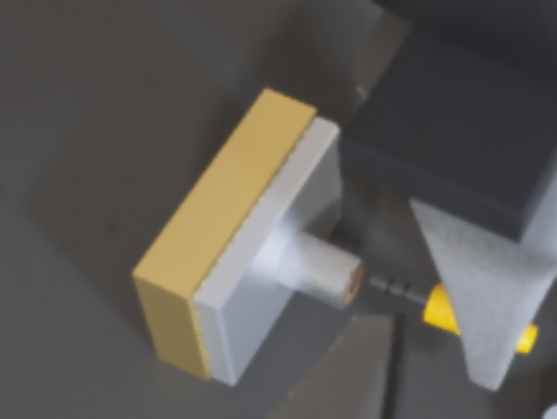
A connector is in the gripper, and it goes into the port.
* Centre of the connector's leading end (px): (370, 278)
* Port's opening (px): (353, 285)
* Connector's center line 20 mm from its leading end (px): (459, 312)
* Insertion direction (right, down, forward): [-0.91, -0.38, 0.18]
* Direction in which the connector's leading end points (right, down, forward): [-0.92, -0.34, 0.19]
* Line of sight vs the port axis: 76°
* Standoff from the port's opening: 3 mm
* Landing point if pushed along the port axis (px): (357, 272)

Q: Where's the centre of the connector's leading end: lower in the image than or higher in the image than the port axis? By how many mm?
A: 3 mm higher

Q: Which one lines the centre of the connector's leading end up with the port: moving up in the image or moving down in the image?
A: Down

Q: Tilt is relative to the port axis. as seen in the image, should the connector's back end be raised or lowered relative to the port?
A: it should be lowered.

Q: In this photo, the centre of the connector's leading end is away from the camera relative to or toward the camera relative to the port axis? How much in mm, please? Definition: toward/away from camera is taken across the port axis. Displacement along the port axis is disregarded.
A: Unclear from this view: probably between 9 mm toward and 1 mm away. I'd look again from closer, or from another side.
